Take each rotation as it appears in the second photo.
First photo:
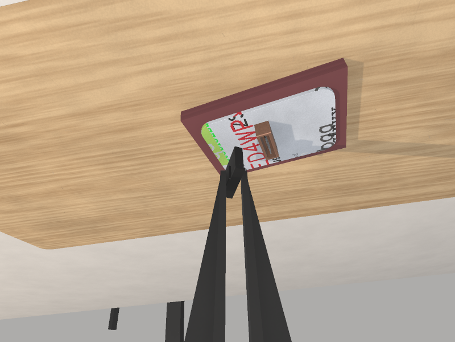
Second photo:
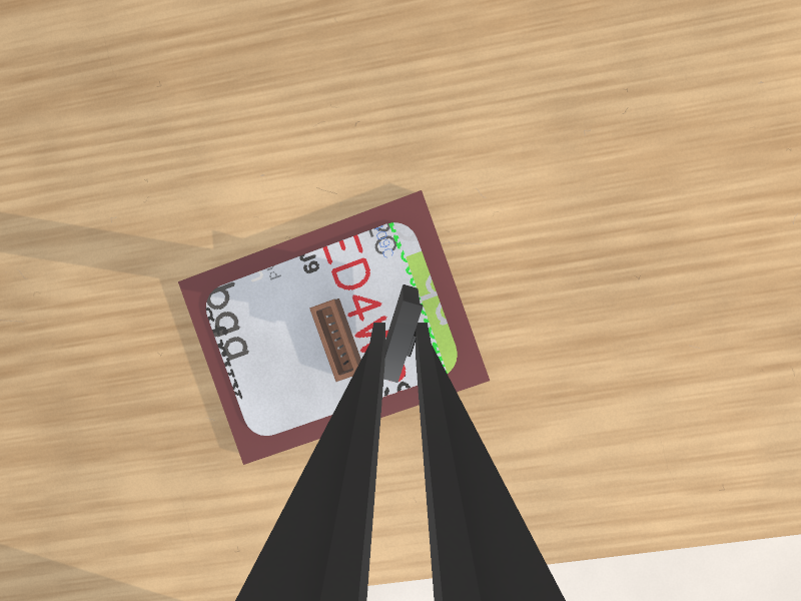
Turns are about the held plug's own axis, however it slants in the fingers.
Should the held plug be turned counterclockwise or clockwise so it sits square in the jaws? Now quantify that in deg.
counterclockwise, 17 degrees
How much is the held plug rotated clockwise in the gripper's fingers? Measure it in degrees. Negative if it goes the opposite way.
+17
